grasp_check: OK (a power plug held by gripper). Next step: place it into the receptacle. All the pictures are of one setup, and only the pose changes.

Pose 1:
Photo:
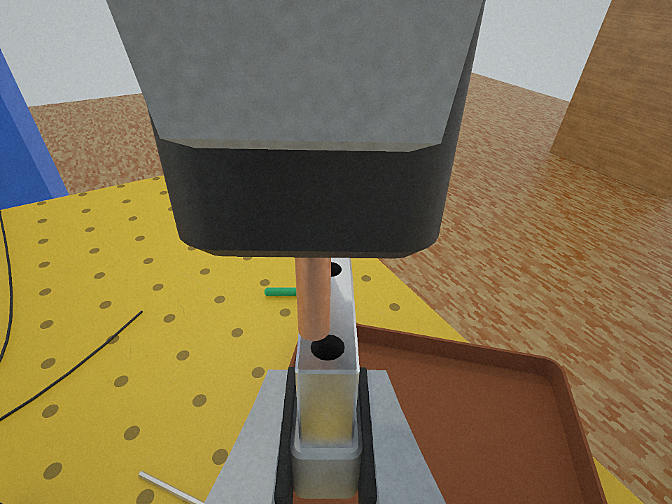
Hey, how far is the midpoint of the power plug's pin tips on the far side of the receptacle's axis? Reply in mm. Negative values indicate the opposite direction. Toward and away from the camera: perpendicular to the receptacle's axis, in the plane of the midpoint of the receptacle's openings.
0
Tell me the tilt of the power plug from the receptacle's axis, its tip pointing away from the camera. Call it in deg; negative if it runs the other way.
0
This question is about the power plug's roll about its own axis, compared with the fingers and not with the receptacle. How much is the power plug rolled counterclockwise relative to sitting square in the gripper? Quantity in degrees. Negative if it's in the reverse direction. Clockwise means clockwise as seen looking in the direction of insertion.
0
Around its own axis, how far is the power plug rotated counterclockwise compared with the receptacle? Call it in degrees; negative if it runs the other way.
0
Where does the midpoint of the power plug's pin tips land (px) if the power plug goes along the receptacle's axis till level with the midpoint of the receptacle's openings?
(316, 303)

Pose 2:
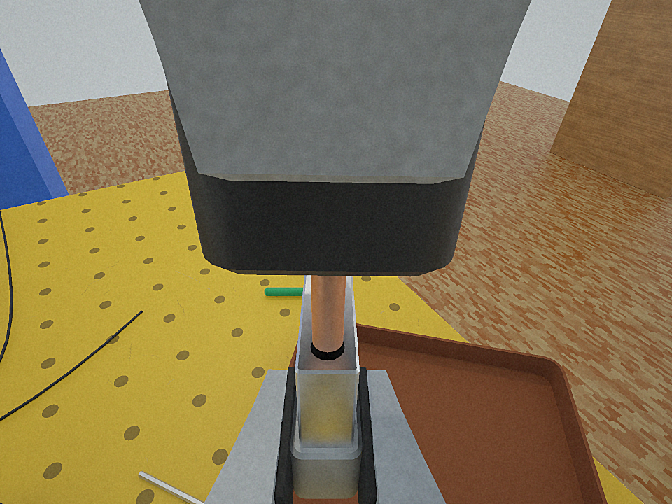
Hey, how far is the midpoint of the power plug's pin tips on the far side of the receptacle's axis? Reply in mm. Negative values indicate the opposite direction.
0
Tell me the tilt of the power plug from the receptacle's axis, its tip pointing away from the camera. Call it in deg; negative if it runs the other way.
0
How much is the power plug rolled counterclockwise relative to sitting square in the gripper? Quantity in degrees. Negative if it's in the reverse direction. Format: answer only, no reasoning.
0
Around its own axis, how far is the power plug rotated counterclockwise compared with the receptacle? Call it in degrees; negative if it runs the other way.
0
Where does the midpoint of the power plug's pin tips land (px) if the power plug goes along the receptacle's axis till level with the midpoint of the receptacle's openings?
(328, 303)
